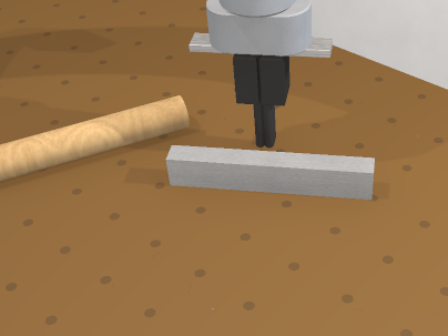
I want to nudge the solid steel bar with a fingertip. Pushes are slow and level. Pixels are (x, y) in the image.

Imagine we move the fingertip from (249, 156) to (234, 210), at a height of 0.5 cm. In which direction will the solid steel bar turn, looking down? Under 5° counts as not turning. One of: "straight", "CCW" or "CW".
CCW
